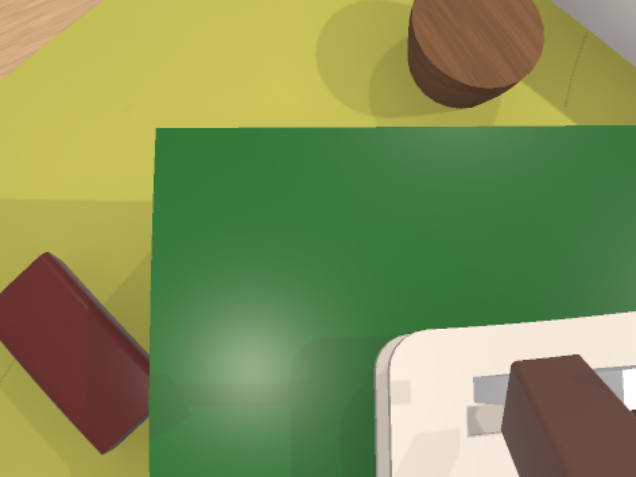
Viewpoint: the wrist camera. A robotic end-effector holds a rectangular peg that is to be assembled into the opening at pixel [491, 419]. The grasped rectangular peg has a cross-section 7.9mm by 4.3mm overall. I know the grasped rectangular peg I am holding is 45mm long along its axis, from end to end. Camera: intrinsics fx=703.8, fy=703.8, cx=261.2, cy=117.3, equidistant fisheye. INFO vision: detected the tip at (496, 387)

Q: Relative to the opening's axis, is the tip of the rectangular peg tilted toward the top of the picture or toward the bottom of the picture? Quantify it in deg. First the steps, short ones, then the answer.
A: Tip at (496, 387)
30 mm back along its center line: (585, 387)
If it were straight, that would be at (576, 389)
The difference has a component of 2.7 px toward the top of the picture
At about 8.07 px/mm, that's 2.7 / 8.07 = 0.3 mm
Its tail end leans asin(0.3 / 30) = 1° that way, so its tip points toward the bottom of the picture
Answer: down, 1°
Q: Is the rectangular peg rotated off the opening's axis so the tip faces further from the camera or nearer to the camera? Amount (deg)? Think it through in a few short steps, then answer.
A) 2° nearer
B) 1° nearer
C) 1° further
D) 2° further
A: Tip at (496, 387)
30 mm back along its center line: (585, 387)
If it were straight, that would be at (576, 389)
The difference has a component of 8.8 px further from the camera
At about 7.09 px/mm, that's 8.8 / 7.09 = 1.2 mm
Its tail end leans asin(1.2 / 30) = 2° that way, so its tip points nearer to the camera
Answer: A
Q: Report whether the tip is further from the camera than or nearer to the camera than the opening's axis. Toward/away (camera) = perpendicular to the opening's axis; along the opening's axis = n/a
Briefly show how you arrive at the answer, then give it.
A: Tip at (496, 387), opening at (491, 419)
Gap along the axis ≈ 15.1 mm
Pushed straight in, it lands at (468, 386)
Its miss has a component of 27.6 px nearer to the camera
Scale that way ≈ 5.12 px/mm
Offset = 27.6 / 5.12 = 5.4 mm
Answer: nearer
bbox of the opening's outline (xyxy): [467, 403, 514, 436]
